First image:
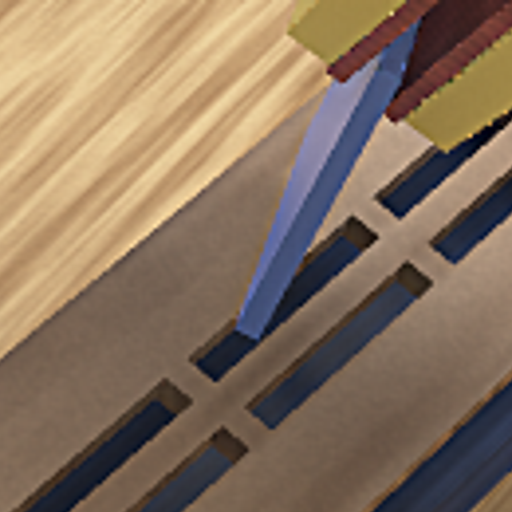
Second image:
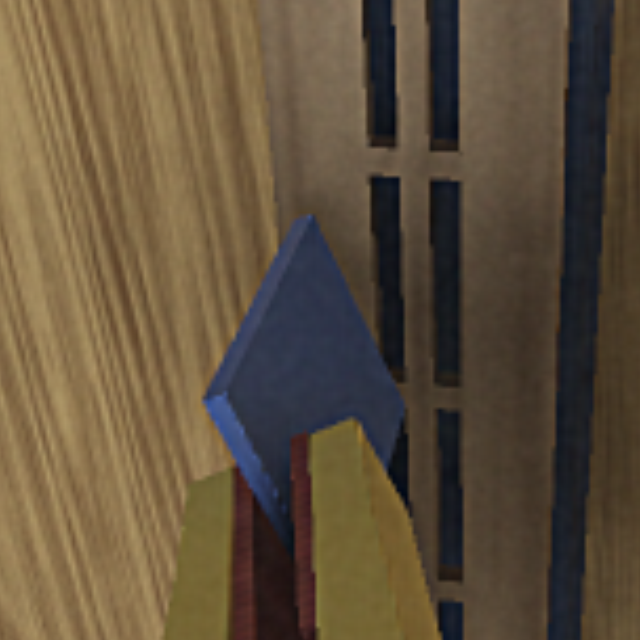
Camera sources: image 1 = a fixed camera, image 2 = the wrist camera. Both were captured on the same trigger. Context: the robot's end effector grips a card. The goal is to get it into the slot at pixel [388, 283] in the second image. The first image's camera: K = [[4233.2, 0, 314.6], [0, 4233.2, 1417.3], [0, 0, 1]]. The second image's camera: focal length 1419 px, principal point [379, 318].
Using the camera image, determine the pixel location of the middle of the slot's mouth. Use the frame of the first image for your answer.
[285, 297]
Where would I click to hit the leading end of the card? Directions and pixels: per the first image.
[281, 235]
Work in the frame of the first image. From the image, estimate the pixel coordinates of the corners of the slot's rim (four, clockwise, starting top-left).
[186, 358], [352, 214], [380, 237], [215, 383]
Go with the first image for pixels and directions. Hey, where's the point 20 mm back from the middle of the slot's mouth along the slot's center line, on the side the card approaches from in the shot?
[366, 137]
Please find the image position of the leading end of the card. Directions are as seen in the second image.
[352, 315]
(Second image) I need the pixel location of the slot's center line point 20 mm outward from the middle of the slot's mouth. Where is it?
[343, 389]
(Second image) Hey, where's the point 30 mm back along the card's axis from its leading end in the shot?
[281, 498]
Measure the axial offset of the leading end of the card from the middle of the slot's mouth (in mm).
6 mm
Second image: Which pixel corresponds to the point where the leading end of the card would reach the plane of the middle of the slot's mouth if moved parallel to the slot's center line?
[365, 286]
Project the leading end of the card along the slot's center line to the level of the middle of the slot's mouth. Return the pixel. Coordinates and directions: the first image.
[258, 281]
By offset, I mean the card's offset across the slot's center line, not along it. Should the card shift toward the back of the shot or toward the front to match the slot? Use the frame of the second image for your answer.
Toward the front
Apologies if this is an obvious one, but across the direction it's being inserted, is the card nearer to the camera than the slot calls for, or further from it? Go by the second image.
further
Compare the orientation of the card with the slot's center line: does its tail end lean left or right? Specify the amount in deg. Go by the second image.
right, 1°
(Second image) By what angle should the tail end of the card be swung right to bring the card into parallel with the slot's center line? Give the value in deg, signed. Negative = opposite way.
-1
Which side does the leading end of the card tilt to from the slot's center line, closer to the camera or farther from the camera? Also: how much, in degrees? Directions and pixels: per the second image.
farther, 1°
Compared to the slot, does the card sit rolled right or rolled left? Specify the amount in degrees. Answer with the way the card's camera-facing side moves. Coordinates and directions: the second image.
left, 21°
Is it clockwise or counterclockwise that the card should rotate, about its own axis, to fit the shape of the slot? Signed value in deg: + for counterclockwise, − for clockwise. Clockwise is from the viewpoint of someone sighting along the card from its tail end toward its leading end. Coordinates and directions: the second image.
-21
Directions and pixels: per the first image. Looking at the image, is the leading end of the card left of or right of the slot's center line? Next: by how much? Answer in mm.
left, 3 mm
